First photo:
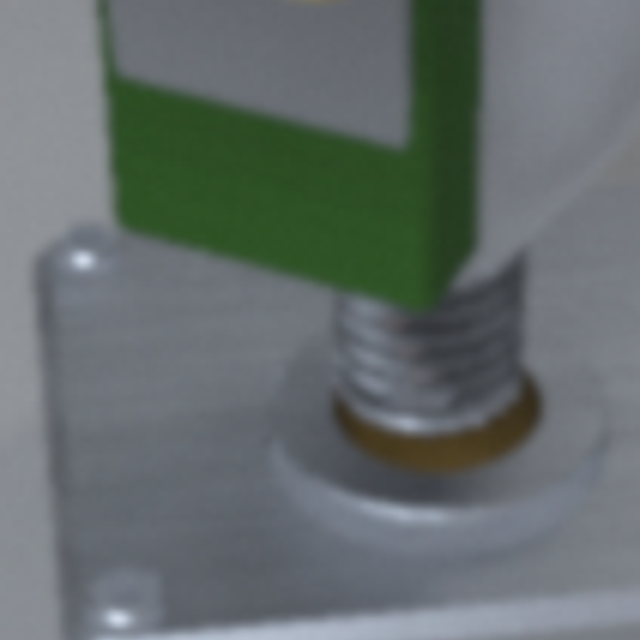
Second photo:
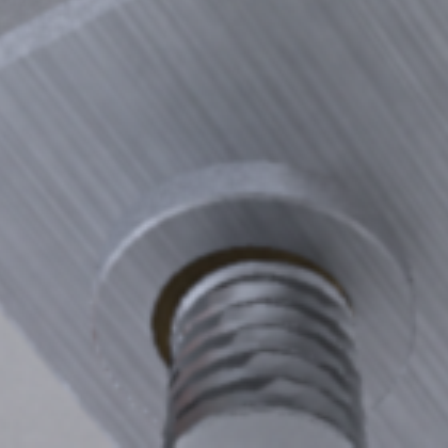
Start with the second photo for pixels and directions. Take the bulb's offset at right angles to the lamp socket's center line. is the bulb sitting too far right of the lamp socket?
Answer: yes

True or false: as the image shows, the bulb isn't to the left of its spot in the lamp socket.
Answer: True

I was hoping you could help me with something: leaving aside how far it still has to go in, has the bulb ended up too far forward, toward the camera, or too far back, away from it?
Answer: forward

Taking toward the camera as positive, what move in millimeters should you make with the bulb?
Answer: -1.3 mm
